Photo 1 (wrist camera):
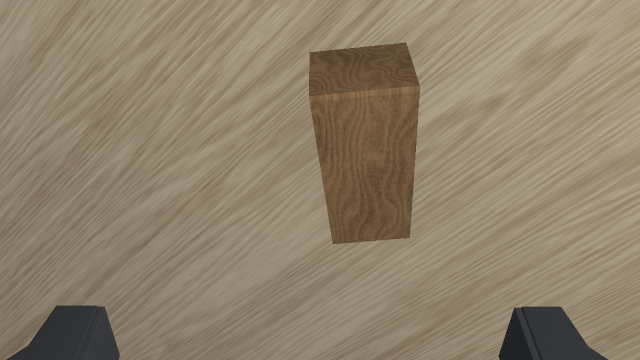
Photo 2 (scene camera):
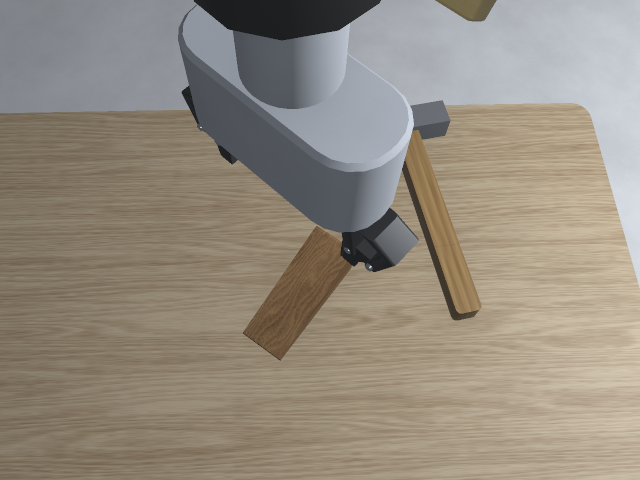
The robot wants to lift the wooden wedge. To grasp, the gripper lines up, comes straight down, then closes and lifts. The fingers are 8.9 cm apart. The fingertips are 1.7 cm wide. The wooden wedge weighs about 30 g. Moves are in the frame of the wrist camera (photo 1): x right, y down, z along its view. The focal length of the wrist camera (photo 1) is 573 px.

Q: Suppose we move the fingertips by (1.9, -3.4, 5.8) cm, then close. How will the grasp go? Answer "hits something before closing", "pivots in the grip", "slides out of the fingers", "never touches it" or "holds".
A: never touches it

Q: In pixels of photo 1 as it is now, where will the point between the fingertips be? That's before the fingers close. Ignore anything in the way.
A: (372, 179)

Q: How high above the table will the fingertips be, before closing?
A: 3.2 cm
